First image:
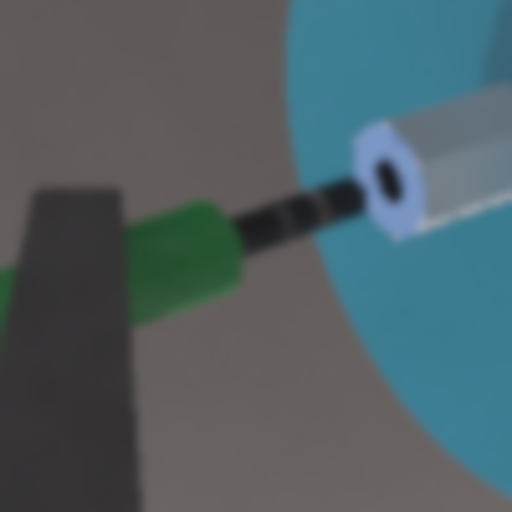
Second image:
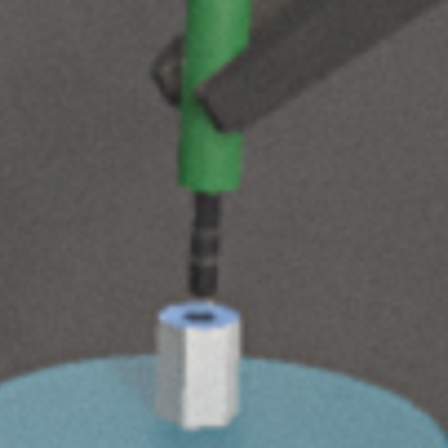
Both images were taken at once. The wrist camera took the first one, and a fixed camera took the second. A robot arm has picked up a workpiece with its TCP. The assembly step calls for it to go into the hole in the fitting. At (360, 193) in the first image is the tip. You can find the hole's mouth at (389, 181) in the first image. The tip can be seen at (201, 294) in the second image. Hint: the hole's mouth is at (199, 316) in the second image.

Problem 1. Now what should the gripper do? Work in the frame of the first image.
It's lined up and straight, so guide it straight in.
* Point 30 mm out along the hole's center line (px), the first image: (66, 291)
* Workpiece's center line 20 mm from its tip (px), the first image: (150, 269)
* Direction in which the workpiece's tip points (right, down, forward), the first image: [0.83, -0.29, 0.48]
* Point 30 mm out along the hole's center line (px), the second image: (208, 77)
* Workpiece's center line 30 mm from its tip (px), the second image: (215, 52)
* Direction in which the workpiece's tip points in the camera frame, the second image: [-0.01, 0.94, 0.33]
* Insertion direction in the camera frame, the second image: [0.01, 0.94, 0.34]
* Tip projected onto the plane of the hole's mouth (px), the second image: (200, 317)
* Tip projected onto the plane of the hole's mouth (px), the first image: (389, 183)
